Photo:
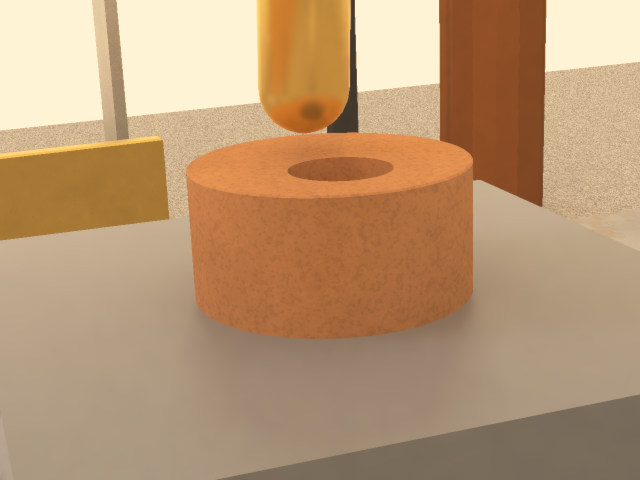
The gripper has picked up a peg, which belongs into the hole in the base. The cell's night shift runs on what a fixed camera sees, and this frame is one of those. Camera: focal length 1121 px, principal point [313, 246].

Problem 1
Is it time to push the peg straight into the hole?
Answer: No. Tilt the peg's tail end 2° left, pivoting on its leading end. Move the peg 8.6 mm right and 21.6 mm toward the camera. Then guide it straight in.
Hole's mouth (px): [340, 168]
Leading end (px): [304, 131]
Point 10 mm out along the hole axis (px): [339, 126]
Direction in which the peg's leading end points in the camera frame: [0.00, 0.95, 0.31]
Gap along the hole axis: 5.1 mm
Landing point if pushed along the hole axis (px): [304, 151]
